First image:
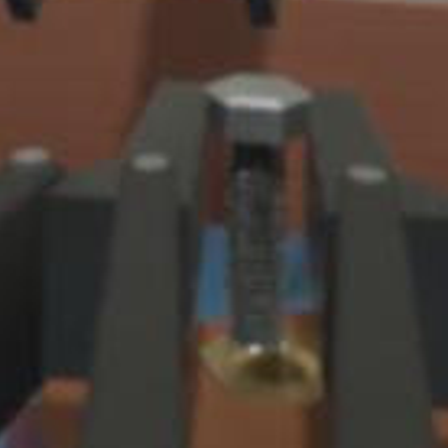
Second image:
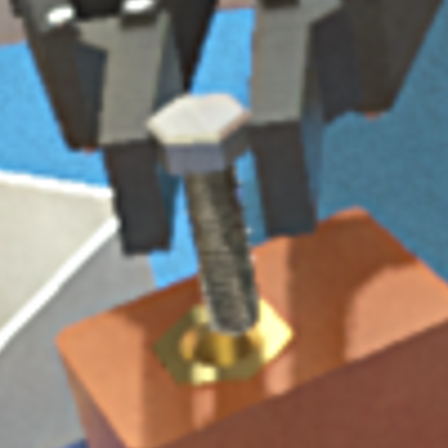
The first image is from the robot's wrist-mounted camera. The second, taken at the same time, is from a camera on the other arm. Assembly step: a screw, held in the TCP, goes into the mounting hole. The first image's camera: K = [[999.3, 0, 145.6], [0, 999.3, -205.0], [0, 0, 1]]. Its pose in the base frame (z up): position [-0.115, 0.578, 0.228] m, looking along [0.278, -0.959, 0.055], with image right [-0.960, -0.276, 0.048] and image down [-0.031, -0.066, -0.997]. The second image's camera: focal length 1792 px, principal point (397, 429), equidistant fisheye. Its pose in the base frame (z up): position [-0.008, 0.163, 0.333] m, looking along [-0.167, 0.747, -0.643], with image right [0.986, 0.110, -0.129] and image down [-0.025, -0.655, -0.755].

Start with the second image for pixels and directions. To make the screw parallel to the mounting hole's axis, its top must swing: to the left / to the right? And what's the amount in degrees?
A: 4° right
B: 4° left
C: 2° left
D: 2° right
C

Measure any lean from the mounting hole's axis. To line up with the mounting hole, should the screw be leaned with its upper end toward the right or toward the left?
Its upper end should be leaned toward the left.

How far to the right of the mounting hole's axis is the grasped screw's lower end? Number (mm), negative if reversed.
3.5

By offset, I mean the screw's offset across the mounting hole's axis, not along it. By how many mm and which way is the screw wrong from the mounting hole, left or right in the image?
3.5 mm right

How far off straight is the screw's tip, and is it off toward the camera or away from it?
3°, toward the camera

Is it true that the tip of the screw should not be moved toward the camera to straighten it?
Yes
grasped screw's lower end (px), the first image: (254, 338)
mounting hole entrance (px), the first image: (274, 361)
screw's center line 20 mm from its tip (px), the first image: (256, 217)
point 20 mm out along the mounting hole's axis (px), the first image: (279, 238)
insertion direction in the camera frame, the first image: [-0.05, 1.00, -0.05]
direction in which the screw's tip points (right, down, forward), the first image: [-0.01, 1.00, -0.01]
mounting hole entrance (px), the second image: (220, 341)
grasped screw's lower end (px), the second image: (236, 321)
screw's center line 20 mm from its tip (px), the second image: (218, 225)
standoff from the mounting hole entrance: 3.6 mm
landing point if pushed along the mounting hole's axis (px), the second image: (239, 337)
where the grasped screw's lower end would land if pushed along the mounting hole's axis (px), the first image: (253, 360)
